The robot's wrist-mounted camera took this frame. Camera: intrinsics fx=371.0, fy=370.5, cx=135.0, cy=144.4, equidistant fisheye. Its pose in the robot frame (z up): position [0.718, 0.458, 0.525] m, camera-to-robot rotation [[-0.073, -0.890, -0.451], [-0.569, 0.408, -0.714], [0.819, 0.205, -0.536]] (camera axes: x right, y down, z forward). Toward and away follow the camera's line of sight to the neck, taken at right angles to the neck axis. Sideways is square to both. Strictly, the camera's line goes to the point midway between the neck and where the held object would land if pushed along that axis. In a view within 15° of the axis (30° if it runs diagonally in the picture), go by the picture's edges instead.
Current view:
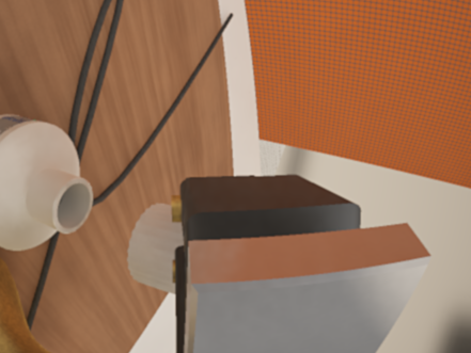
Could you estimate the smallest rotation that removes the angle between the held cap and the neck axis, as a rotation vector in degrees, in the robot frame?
[-1, -6, 0]
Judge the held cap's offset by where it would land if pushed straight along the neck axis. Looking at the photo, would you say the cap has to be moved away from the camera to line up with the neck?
No
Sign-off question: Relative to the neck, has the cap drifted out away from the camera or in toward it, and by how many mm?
Out away from the camera, 6 mm
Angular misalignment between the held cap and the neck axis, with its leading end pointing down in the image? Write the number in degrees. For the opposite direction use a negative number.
5
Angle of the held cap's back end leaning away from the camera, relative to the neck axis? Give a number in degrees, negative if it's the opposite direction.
-4
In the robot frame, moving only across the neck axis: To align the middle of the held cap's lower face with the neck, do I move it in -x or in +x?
+x
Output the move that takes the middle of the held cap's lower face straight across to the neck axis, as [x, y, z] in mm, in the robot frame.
[5.7, 3.1, 0.0]
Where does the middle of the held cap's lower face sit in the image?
[152, 243]
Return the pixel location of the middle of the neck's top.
[74, 206]
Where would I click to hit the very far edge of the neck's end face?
[90, 213]
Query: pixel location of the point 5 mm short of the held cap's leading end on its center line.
[166, 247]
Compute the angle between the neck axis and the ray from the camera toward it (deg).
52
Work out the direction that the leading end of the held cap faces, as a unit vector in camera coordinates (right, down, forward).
[-0.81, -0.10, 0.57]
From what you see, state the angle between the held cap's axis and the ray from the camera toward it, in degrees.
61
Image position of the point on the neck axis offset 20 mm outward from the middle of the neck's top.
[125, 226]
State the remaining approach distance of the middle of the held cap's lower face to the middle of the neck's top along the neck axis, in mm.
27 mm
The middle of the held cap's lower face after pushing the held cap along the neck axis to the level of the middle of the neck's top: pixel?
[83, 215]
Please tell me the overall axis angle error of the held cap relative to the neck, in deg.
6
